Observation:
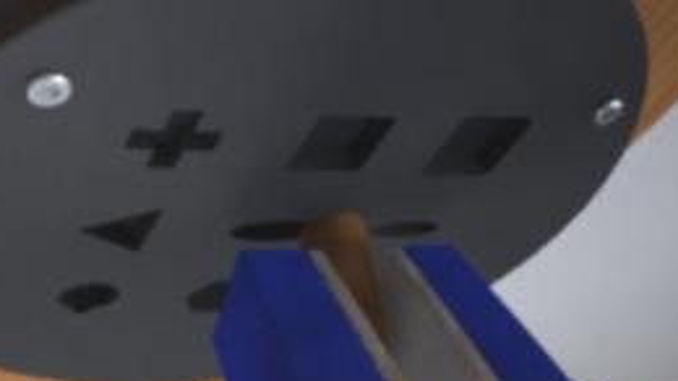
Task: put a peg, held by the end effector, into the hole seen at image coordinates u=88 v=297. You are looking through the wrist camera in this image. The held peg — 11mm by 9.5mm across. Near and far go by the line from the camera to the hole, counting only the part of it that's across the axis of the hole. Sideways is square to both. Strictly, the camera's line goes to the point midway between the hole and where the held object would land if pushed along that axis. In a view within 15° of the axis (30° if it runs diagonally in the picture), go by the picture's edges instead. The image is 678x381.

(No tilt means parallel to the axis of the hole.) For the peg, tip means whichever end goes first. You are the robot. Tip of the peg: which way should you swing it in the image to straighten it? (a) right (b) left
b
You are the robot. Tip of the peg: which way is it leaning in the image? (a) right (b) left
a
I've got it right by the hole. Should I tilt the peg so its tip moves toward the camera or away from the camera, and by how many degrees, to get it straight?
Tip toward the camera, 8°
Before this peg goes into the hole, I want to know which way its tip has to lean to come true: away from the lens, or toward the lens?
Toward the lens
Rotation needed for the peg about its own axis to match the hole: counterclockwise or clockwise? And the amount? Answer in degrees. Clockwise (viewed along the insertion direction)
0 deg
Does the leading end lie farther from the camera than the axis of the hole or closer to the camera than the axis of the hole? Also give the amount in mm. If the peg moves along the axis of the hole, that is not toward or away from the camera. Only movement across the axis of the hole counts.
Closer, 12.3 mm
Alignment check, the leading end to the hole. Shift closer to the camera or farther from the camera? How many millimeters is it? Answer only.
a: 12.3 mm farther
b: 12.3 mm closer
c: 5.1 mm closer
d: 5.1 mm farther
a
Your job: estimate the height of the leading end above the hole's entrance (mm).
2.9 mm
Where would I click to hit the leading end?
(331, 229)
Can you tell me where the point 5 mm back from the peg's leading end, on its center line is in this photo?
(337, 260)
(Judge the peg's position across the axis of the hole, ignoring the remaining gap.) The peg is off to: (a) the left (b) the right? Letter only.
b
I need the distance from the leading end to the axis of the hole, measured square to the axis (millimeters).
39.2 mm
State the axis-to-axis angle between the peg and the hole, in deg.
9 deg
